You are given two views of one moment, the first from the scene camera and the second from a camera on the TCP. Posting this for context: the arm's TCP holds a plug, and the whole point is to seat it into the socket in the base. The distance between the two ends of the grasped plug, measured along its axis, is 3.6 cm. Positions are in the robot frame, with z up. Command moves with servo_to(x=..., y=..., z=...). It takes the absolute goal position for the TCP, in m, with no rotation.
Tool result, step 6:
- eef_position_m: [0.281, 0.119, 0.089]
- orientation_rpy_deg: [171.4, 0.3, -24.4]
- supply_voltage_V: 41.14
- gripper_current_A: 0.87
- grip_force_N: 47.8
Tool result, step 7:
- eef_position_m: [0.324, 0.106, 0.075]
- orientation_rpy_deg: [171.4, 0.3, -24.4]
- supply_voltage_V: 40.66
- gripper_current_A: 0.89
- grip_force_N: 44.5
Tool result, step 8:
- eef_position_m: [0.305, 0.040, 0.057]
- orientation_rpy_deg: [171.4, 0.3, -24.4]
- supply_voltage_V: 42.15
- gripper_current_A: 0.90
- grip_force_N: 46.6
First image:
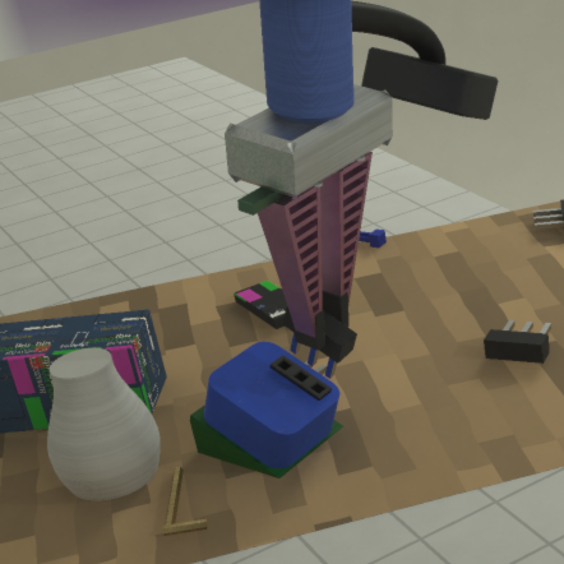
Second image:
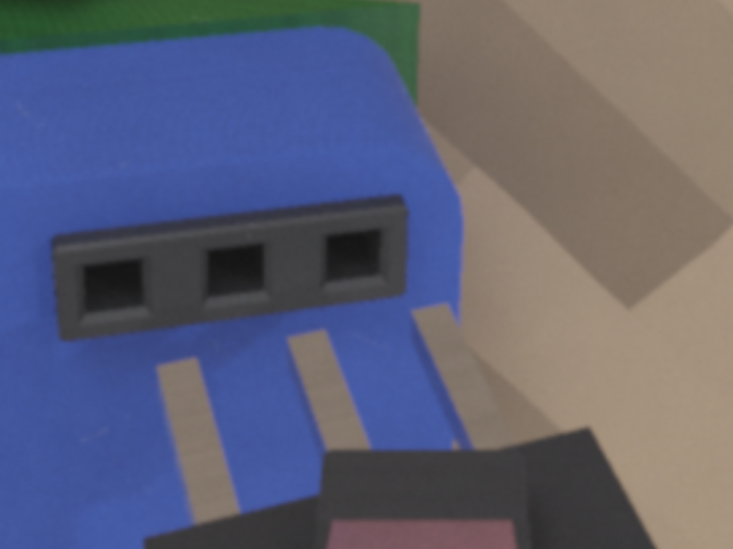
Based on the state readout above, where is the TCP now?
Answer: [0.305, 0.040, 0.057]

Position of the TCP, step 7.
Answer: [0.324, 0.106, 0.075]
